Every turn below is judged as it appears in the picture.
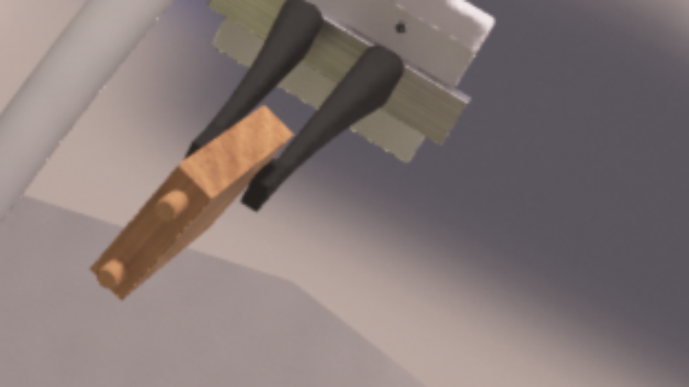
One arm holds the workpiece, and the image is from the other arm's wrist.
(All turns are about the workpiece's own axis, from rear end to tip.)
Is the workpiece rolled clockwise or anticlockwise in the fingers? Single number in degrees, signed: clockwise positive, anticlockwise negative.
12
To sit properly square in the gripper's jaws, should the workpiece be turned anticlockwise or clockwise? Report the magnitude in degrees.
anticlockwise, 12°
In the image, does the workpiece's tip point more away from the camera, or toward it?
toward
